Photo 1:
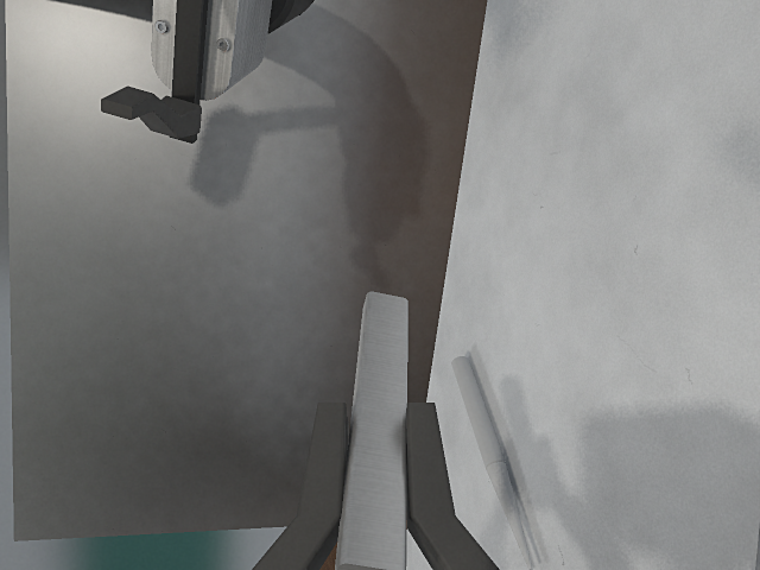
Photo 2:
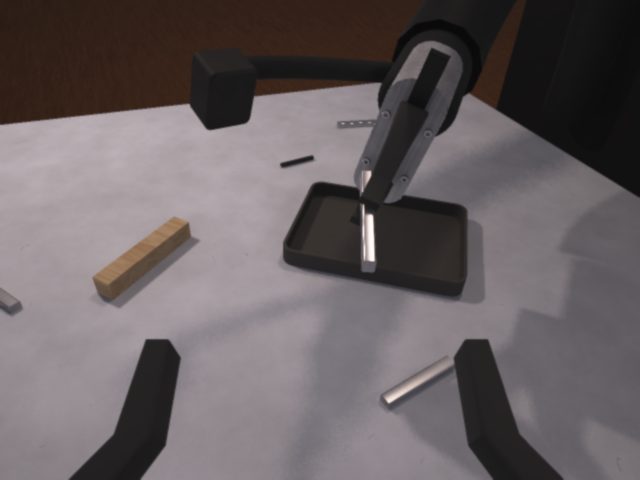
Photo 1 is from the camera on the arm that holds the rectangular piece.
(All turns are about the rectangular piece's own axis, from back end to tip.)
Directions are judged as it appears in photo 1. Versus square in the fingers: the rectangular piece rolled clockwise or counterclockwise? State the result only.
clockwise
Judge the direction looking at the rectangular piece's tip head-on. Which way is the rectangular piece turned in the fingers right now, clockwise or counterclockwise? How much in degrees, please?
12.4 degrees counterclockwise
